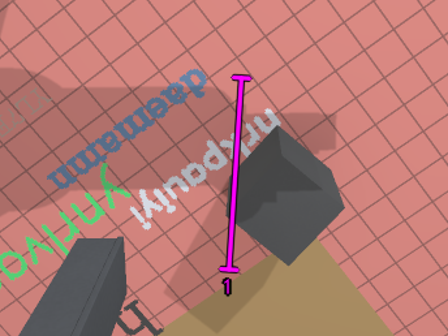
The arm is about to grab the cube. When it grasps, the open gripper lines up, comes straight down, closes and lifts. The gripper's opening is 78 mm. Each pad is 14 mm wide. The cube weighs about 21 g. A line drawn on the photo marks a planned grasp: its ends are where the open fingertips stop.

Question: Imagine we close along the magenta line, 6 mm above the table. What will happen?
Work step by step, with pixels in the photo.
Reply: Open fingertips: (229, 269) and (241, 77)
Way in: clear.
The fingers overlap it by 23 mm from their tips.
They meet a corner or a slope.
That's too steep for friction to hold.
Answer: It slips out as the fingers close.
